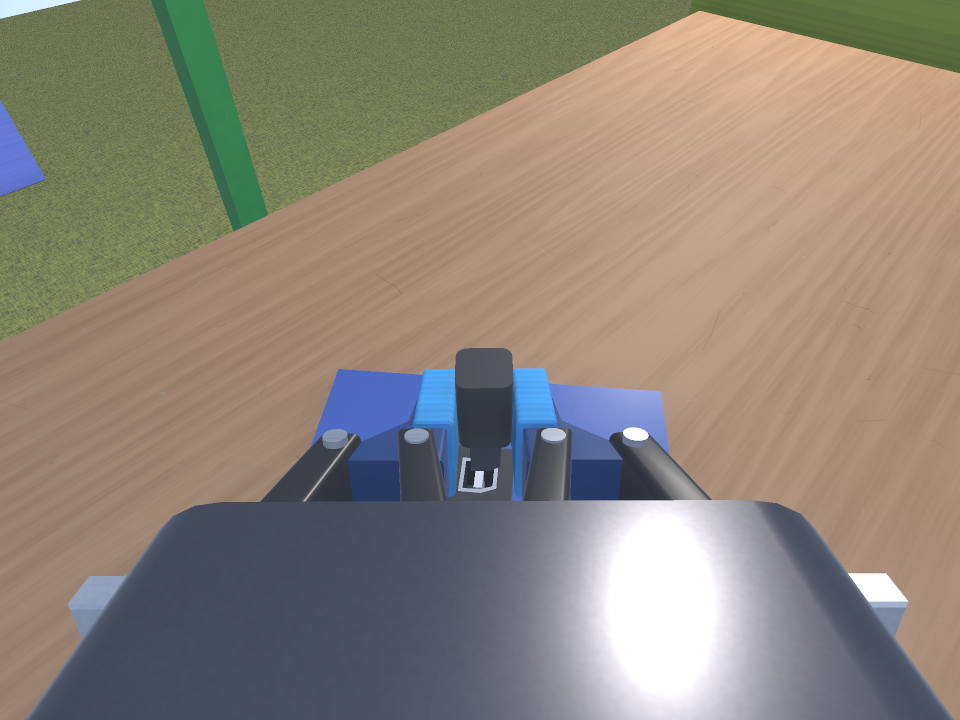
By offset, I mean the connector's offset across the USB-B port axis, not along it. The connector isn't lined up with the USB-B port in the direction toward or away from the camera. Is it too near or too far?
Too near
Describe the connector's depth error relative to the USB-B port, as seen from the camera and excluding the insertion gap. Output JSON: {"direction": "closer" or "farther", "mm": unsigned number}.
{"direction": "closer", "mm": 2}
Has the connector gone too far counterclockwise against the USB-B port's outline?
Yes
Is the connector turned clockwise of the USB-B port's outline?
No.
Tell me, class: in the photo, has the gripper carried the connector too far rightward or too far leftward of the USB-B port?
It has carried it too far rightward.
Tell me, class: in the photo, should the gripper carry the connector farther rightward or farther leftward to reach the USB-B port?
It should carry it farther leftward.
